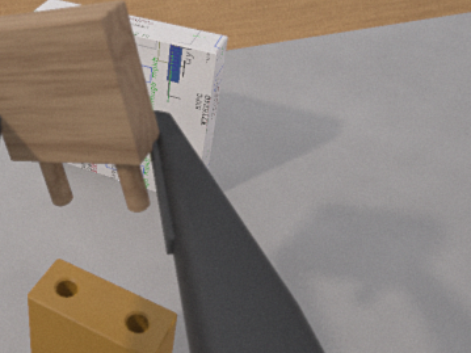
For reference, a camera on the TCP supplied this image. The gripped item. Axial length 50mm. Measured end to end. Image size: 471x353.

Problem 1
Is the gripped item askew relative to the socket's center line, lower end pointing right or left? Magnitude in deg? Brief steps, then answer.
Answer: Lower end at (100, 204)
30 mm back along its center line: (66, 96)
If it were straight, that would be at (103, 103)
The difference has a component of 37.7 px left
At about 4.4 px/mm, that's 37.7 / 4.4 = 8.6 mm
Its top leans asin(8.6 / 30) = 17° that way, so its lower end points right
=> Right, 17°
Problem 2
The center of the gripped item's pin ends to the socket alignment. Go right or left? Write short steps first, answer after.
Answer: Lower end at (100, 204), socket at (101, 304)
Gap along the axis ≈ 33.5 mm
Pushed straight in, it lands at (97, 294)
Its miss has a component of 4.2 px left
Scale that way ≈ 3.63 px/mm
Offset = 4.2 / 3.63 = 1.2 mm
=> Right
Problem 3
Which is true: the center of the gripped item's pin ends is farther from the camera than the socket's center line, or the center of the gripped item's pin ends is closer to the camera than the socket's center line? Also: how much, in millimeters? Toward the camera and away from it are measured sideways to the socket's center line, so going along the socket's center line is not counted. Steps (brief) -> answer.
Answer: Lower end at (100, 204), socket at (101, 304)
Gap along the axis ≈ 33.5 mm
Pushed straight in, it lands at (97, 294)
Its miss has a component of 9.7 px farther from the camera
Scale that way ≈ 2.96 px/mm
Offset = 9.7 / 2.96 = 3.3 mm
=> Farther, 3.3 mm
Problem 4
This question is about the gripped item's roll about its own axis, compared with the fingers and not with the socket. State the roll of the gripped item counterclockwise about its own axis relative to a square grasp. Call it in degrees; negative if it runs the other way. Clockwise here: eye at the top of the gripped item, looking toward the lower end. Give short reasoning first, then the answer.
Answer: Across its lower end, its midline runs from (55, 200) to (149, 207)
Square in the fingers, that would run from (46, 217) to (154, 190)
So it's rolled about 31° clockwise
=> -31
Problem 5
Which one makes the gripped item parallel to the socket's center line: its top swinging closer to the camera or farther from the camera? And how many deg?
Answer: Closer, 10°
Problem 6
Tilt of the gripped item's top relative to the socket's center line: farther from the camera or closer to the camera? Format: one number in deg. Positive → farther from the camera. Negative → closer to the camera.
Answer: 10
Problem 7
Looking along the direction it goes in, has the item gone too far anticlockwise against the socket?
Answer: Yes
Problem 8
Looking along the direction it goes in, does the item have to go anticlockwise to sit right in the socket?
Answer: No
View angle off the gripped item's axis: 59°
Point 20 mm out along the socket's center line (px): (103, 252)
